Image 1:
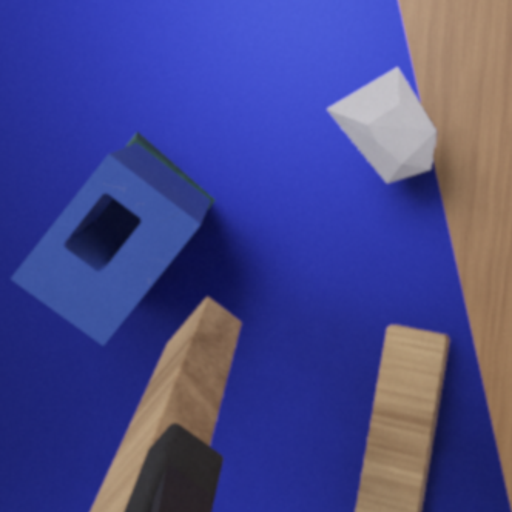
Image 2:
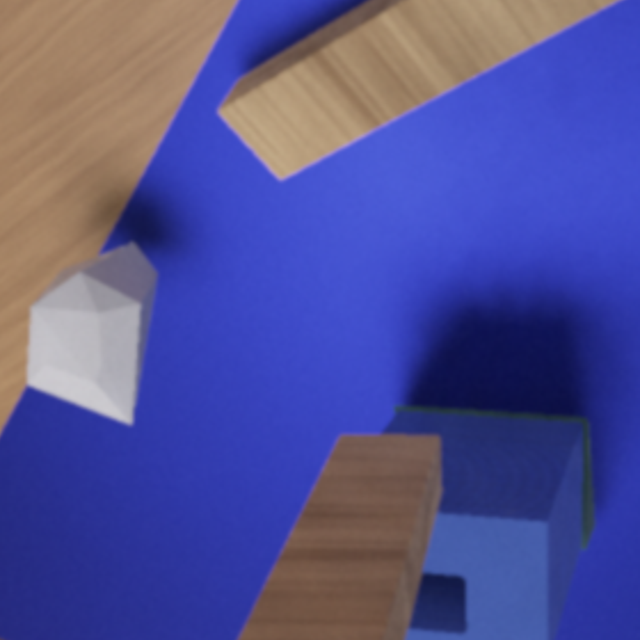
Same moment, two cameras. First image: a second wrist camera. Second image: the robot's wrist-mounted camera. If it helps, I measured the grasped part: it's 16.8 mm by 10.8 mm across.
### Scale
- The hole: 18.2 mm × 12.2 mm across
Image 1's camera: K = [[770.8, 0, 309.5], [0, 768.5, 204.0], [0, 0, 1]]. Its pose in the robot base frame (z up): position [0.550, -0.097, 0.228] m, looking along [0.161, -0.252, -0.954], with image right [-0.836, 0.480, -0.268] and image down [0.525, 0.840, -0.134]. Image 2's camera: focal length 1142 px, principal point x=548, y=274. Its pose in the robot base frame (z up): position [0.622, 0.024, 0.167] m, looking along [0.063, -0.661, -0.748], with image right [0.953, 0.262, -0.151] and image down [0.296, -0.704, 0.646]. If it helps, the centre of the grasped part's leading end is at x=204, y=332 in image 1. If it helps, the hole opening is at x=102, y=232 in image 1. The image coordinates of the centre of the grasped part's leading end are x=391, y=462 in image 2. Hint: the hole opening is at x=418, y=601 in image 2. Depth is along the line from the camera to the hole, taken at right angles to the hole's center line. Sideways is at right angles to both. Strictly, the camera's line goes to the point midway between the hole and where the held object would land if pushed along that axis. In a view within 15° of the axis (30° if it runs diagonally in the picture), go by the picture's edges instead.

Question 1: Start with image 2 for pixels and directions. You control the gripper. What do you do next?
Swing the grasped part's back end 7 degrees left and 5 degrees away from the camera, pivoting on its leading end. Shift the grasped part 16.6 mm right and 30.9 mm away from the camera. Then slide it straight in.
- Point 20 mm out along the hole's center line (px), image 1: x=85, y=248
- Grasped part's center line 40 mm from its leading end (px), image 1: x=173, y=417
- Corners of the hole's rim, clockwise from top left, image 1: x=104, y=191, x=143, y=220, x=100, y=274, x=61, y=245
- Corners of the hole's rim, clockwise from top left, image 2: x=370, y=567, x=465, y=576, x=467, y=634, x=373, y=625
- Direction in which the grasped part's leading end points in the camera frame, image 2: [0.02, -0.26, 0.97]
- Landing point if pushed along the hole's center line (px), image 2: x=416, y=427
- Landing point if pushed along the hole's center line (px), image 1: x=208, y=315
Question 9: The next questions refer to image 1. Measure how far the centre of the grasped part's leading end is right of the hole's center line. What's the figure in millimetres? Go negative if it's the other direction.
34.5
